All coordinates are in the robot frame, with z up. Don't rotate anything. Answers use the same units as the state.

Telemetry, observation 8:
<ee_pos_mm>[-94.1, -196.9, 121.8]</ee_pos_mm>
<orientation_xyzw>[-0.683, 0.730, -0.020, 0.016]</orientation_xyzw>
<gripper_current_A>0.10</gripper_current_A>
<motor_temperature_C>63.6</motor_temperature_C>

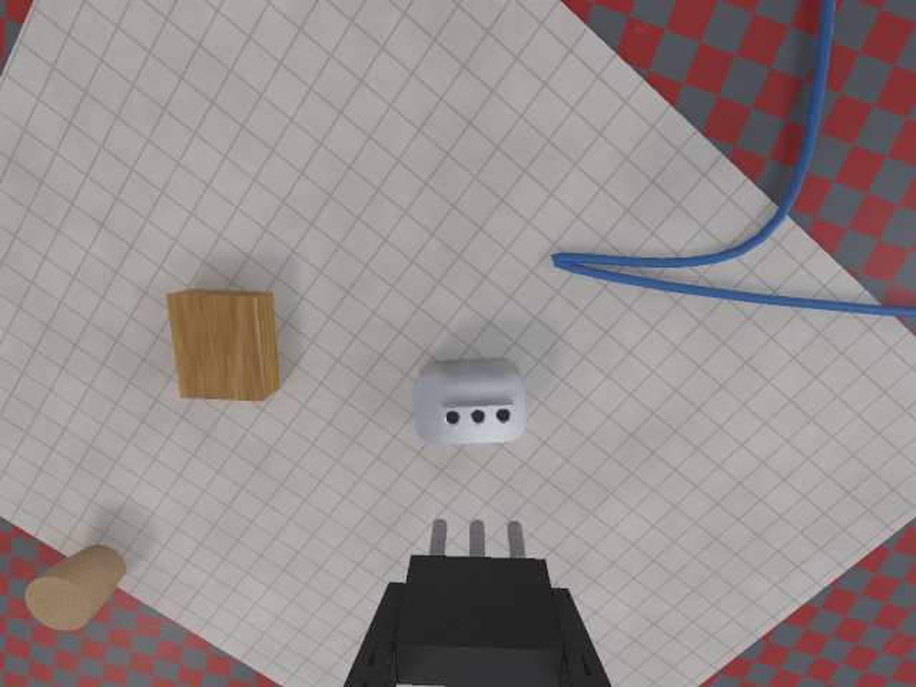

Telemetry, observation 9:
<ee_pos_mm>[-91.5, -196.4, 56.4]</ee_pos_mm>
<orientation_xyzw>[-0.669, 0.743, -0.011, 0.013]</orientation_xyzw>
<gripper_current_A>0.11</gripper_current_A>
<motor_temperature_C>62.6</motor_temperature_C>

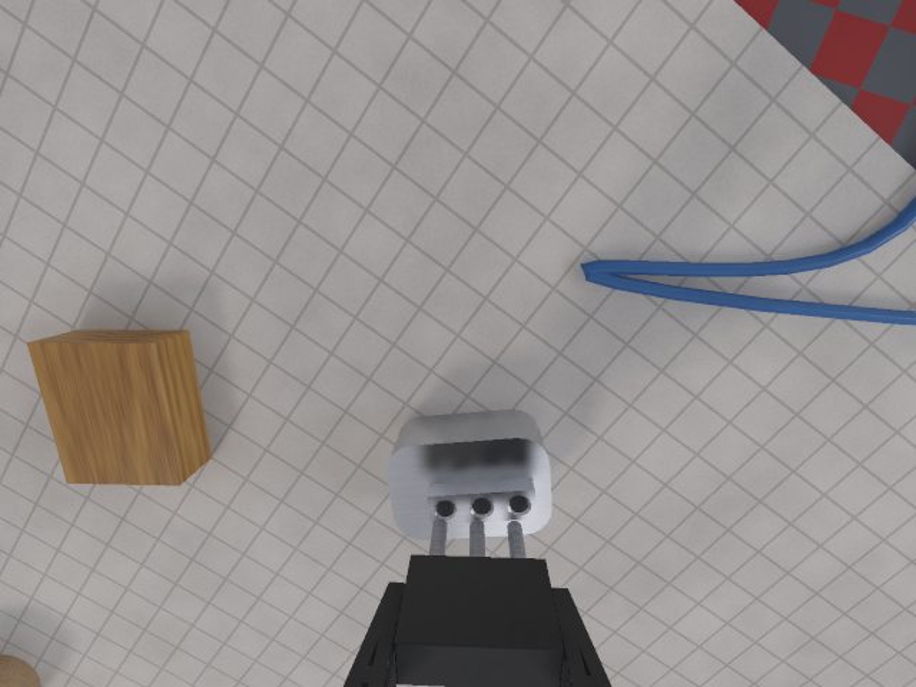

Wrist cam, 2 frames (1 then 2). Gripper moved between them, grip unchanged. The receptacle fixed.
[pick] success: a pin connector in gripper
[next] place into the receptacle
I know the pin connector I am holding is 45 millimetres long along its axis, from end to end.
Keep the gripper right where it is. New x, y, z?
[-91.5, -196.4, 56.4]
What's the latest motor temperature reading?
62.6 C
